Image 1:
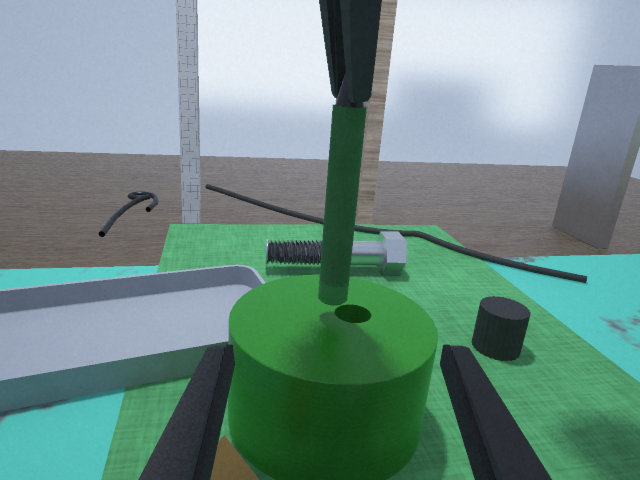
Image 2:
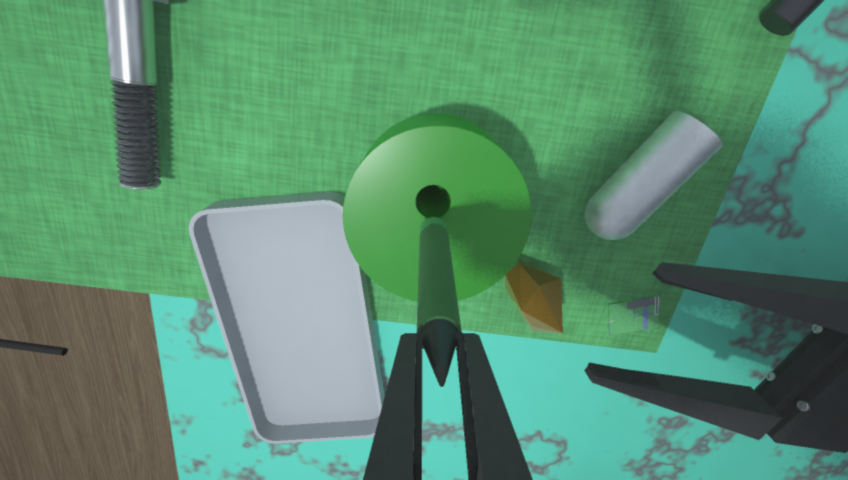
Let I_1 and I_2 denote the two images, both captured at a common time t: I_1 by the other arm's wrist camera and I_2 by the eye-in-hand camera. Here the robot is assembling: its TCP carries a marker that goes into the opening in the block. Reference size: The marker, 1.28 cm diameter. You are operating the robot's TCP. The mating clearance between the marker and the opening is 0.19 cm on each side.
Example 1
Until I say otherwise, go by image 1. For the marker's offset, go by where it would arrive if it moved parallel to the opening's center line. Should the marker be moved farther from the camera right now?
Yes
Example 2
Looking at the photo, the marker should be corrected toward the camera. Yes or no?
No
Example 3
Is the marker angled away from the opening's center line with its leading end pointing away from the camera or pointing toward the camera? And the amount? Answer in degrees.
0°
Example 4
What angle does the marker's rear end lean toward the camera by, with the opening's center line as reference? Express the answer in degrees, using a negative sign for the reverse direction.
0
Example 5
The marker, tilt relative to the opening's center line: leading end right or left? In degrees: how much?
0°
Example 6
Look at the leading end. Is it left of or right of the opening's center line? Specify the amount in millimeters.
10 mm left
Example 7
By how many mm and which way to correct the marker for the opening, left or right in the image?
10 mm right
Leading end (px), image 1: (332,299)
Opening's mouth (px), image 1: (352,313)
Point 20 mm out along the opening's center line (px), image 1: (357,272)
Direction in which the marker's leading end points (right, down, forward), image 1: [-0.07, 0.93, 0.35]
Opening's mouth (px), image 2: (433,202)
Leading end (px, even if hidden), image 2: (433,229)
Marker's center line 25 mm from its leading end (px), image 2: (434,252)
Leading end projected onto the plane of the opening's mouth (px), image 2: (433,223)
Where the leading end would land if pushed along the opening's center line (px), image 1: (330,316)
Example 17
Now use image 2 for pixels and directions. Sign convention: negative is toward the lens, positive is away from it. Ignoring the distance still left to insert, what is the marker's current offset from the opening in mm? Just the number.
11
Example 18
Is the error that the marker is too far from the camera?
Yes
